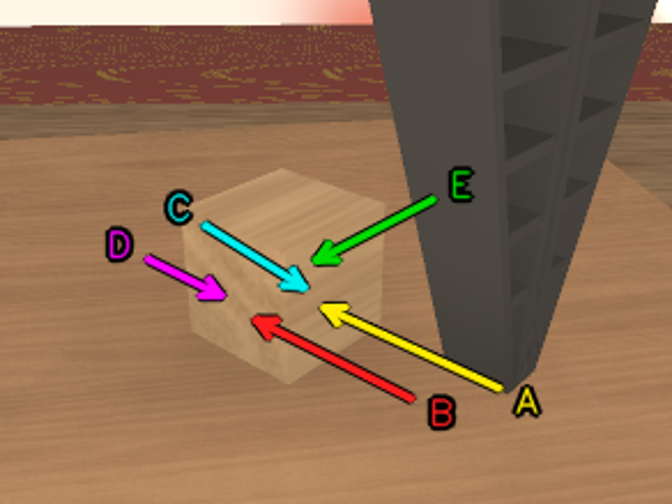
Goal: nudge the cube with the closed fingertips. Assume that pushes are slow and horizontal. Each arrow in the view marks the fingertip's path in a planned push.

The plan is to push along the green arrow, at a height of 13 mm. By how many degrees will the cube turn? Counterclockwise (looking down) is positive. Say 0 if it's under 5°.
0
